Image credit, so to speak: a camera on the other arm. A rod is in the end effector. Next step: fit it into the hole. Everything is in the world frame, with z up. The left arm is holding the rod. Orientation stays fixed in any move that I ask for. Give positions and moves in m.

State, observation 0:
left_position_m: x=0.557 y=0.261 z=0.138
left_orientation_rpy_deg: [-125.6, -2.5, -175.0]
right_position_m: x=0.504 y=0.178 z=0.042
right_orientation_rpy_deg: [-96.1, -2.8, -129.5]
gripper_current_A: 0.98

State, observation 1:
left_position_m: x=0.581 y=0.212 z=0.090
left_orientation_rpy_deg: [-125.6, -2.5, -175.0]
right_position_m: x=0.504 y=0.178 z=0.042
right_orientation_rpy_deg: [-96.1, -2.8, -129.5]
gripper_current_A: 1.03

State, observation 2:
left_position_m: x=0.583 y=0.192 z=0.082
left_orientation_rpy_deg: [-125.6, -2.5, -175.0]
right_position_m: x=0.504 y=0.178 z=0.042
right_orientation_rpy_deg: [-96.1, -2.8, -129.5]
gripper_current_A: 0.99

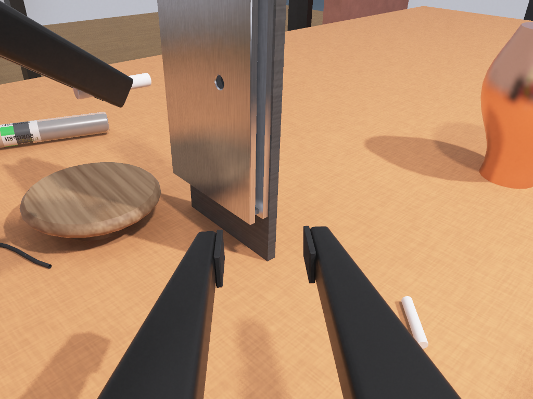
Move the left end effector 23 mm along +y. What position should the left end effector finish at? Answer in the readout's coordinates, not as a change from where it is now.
x=0.583 y=0.215 z=0.082
